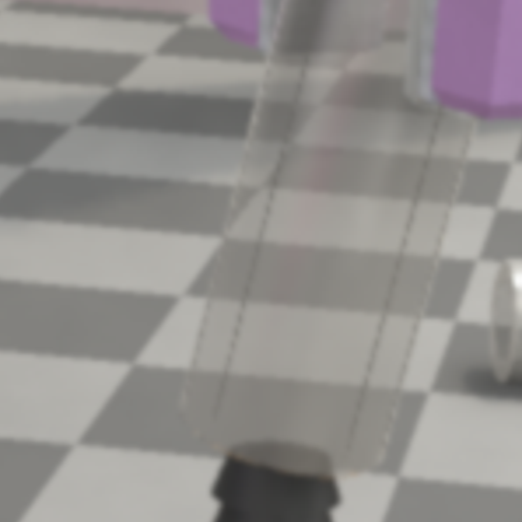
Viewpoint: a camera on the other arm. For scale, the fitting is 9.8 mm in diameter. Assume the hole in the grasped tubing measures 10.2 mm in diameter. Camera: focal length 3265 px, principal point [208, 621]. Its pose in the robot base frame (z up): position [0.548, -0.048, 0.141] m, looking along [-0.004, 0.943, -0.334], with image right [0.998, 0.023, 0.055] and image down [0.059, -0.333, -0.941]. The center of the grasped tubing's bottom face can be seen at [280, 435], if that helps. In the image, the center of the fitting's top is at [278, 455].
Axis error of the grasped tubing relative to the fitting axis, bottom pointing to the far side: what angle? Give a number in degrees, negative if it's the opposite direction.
3.9
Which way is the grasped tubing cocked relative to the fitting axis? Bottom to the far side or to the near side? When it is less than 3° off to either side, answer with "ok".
far side
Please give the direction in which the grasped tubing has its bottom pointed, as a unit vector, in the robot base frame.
[-0.18, 0.07, -0.98]
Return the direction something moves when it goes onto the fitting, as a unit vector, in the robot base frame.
[0.00, 0.00, -1.00]
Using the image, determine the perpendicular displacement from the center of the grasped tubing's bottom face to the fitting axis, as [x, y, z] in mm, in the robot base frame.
[0.0, 0.2, 0.0]
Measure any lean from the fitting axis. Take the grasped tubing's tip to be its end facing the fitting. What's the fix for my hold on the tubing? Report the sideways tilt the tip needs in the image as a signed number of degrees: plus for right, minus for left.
10.5°
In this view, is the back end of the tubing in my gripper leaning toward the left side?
No
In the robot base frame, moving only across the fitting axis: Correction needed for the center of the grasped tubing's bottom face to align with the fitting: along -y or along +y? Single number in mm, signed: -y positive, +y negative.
-0.2
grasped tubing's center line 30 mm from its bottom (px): [385, 40]
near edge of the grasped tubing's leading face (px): [276, 471]
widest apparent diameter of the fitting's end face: 103 px
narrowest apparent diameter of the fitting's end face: 29 px
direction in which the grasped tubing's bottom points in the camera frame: [-0.23, 0.89, 0.39]
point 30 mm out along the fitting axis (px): [305, 45]
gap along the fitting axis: 1.6 mm
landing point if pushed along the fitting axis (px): [279, 456]
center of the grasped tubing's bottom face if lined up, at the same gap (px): [280, 434]
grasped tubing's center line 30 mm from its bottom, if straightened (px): [307, 23]
